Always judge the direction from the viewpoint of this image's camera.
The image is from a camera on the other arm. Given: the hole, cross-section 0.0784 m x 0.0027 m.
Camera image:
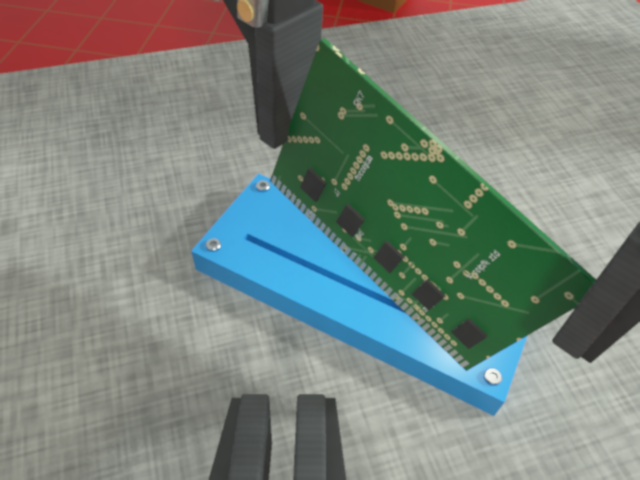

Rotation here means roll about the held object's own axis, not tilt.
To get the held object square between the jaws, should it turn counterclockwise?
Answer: No

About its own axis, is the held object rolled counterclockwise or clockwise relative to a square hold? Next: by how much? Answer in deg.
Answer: Counterclockwise, 2 degrees
